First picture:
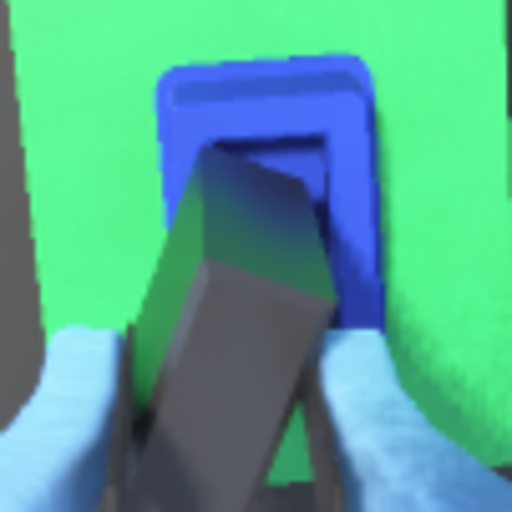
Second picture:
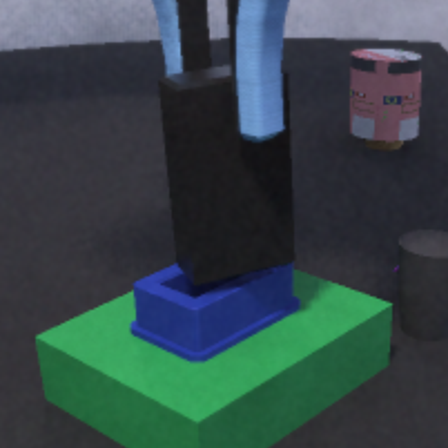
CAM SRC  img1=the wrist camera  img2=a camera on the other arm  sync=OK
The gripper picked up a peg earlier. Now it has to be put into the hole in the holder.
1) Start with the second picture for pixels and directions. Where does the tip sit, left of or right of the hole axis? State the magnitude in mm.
5.9 mm right

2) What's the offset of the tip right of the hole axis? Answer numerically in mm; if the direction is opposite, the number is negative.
5.9

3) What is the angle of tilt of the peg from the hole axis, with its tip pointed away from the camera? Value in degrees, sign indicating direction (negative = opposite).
1

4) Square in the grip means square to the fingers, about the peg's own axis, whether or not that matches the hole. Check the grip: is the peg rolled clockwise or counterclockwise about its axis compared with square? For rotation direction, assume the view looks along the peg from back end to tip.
Clockwise

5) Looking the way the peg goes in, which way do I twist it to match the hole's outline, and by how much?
Counterclockwise, 24°

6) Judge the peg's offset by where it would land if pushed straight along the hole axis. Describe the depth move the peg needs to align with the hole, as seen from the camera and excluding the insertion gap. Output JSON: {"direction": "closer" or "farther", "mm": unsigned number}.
{"direction": "farther", "mm": 5.8}

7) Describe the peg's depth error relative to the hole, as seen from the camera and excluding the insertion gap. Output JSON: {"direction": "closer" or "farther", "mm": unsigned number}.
{"direction": "closer", "mm": 5.8}
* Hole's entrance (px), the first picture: [277, 250]
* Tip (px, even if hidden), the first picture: [213, 263]
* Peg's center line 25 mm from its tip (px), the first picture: [215, 324]
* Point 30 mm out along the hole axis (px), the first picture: [287, 332]
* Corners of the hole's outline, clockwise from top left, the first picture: [212, 144], [326, 135], [339, 351], [229, 360]
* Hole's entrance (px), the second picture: [214, 271]
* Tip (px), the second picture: [235, 266]
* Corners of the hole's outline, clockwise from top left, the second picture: [158, 281], [232, 248], [269, 261], [195, 296]
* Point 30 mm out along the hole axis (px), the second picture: [210, 168]
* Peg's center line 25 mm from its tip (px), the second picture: [229, 180]
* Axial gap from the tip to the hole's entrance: 3.7 mm
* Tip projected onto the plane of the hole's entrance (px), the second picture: [236, 279]
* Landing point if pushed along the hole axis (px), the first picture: [213, 254]

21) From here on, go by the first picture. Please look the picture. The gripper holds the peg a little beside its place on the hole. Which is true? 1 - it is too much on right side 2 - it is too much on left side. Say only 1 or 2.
2

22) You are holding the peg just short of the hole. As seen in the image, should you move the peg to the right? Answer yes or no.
Yes
